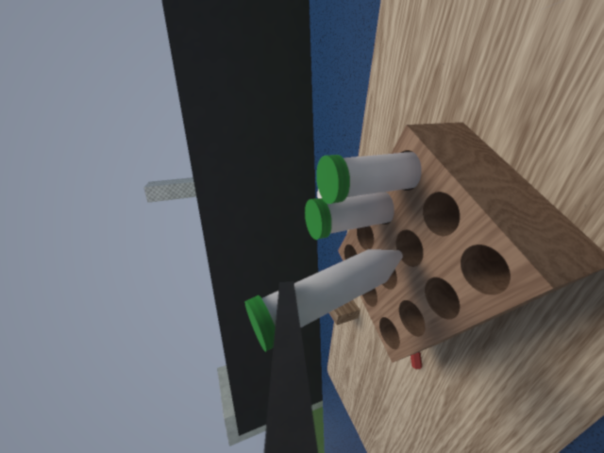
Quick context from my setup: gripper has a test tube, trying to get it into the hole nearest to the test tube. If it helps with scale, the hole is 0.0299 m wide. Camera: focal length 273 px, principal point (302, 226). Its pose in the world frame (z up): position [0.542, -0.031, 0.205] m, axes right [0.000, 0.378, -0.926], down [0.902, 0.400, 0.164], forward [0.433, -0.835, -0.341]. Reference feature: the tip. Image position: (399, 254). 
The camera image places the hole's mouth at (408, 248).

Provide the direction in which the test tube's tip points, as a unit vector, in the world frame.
[-0.13, -0.12, -0.98]

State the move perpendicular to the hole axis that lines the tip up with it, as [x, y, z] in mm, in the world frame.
[-2.6, -1.4, 0.0]

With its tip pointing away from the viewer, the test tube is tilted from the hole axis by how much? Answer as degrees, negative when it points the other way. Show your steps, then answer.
If it were straight, the test tube would be seen about 52° from end-on
It's seen about 52° from end-on
Its tail end leans 52 - 52 = 0°
Answer: 0

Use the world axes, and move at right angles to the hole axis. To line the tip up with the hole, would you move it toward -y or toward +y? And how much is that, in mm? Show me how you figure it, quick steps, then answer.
Move toward the bottom of the picture ≈ -3.0 mm, along [0.79, 0.62, 0.00]
Move away from the viewer ≈ -0.5 mm, along [0.62, -0.79, 0.00]
y: -3.0 × 0.62 + -0.5 × -0.79 = -1.5 mm
Answer: 1.5 mm -y

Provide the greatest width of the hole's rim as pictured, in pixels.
38

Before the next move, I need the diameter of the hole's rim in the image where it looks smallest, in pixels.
26

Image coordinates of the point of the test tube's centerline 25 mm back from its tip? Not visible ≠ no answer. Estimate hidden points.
(374, 266)

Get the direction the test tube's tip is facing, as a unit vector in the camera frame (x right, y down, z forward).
[0.87, -0.32, 0.38]

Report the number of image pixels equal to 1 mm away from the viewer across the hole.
0.9

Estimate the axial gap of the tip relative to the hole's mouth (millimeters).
10.0

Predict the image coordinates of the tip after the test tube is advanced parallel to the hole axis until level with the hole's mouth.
(409, 251)
